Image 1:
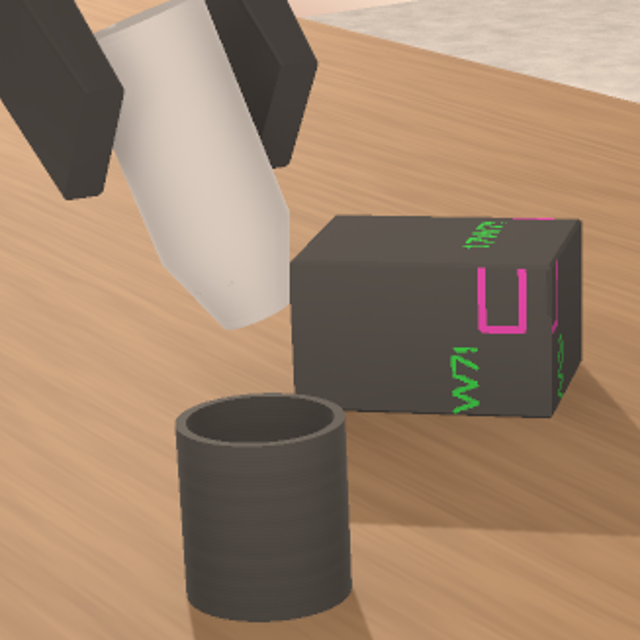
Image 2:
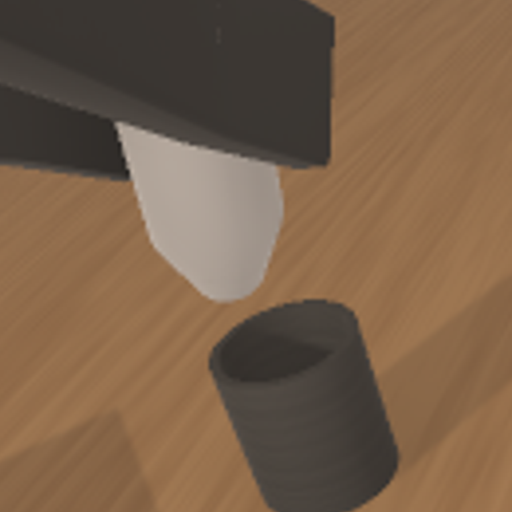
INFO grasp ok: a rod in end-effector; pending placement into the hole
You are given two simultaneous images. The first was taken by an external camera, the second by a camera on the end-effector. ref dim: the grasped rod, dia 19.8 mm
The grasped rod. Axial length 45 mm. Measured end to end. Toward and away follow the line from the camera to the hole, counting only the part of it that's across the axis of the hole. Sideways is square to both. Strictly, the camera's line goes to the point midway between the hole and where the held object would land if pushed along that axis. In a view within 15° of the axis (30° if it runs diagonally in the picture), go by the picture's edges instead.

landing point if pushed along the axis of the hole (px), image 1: [262, 409]
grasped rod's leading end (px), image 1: [257, 314]

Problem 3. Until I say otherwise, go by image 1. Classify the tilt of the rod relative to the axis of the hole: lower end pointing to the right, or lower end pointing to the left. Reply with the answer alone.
right

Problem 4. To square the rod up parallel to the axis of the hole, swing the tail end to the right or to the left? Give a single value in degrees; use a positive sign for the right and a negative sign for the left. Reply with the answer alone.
19
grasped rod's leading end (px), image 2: [230, 276]
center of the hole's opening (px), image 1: [259, 419]
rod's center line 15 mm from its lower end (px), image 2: [211, 201]
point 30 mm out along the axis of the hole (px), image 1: [248, 214]

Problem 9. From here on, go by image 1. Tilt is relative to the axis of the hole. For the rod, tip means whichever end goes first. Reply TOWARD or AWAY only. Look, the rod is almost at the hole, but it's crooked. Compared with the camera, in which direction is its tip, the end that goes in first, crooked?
TOWARD
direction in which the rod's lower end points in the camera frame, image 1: [0.38, 0.87, 0.32]
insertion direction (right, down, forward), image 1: [0.05, 0.91, 0.41]
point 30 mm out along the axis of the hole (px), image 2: [224, 169]

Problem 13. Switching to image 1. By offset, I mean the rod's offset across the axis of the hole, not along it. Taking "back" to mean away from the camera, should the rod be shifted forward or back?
forward

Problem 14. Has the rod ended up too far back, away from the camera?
Yes

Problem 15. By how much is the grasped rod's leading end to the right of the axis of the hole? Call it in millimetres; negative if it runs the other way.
0.4
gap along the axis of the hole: 14.3 mm
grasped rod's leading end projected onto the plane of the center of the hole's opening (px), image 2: [258, 354]
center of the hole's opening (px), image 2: [282, 341]
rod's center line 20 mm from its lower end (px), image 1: [203, 185]
